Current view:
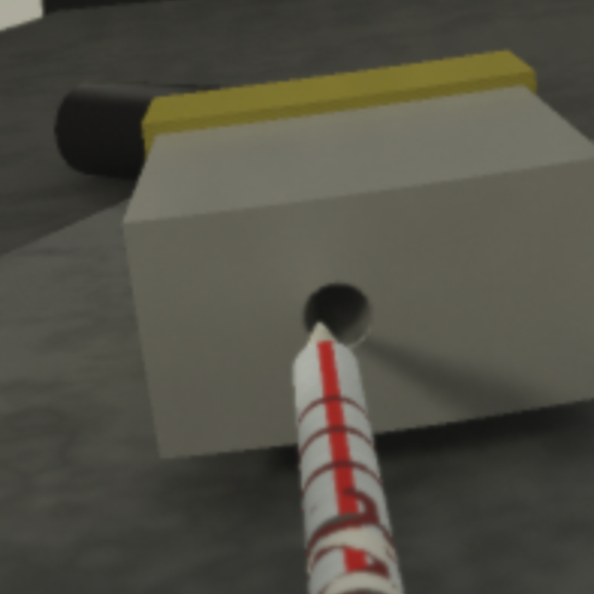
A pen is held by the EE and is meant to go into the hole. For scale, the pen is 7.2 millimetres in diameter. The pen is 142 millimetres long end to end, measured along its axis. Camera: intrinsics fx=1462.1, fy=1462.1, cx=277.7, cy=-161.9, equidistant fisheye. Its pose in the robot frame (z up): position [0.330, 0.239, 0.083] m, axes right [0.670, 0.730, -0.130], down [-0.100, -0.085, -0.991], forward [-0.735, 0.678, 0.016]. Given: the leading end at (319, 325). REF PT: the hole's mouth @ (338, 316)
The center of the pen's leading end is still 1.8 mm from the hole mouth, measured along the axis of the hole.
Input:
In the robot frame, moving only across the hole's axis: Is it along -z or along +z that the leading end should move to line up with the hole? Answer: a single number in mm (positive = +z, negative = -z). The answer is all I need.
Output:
0
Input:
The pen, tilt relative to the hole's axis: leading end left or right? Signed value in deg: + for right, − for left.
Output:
0
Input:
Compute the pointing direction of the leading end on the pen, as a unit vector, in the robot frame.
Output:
[-0.75, 0.67, 0.01]
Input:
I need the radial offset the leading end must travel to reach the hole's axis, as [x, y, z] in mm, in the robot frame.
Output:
[1.6, 1.8, 0.3]
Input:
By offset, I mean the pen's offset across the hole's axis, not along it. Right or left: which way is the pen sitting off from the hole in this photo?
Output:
left
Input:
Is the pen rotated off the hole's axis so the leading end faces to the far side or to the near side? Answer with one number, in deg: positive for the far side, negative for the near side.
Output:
0
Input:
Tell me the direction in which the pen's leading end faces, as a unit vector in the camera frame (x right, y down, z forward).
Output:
[-0.01, 0.01, 1.00]
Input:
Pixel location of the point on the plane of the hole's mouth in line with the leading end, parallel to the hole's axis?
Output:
(319, 321)
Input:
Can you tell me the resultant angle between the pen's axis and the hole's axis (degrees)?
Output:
0
